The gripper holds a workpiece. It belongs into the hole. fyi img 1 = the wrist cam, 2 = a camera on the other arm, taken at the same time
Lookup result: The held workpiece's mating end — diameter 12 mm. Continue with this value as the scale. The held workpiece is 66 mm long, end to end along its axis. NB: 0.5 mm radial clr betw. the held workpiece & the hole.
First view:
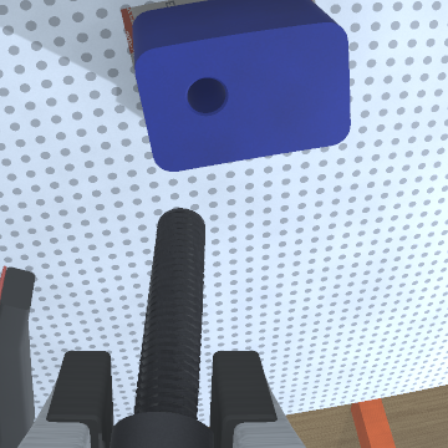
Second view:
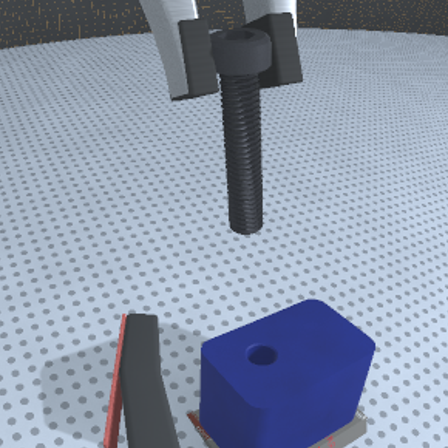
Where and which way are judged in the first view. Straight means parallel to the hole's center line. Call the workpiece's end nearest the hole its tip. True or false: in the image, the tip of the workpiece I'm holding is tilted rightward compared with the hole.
True
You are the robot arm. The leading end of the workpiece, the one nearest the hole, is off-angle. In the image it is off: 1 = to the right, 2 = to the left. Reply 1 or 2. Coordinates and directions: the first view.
1
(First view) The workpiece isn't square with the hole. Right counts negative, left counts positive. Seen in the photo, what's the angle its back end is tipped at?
9.0°
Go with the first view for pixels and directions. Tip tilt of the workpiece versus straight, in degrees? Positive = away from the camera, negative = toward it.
-3.9°
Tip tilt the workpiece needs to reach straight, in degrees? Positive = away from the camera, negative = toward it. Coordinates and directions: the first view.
+3.9°
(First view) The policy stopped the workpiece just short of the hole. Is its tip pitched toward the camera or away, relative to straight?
Its tip is pitched toward the camera.
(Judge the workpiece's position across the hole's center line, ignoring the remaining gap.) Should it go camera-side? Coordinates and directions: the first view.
Yes.
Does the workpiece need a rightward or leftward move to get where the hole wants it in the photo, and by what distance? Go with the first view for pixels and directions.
Rightward, 15.0 mm
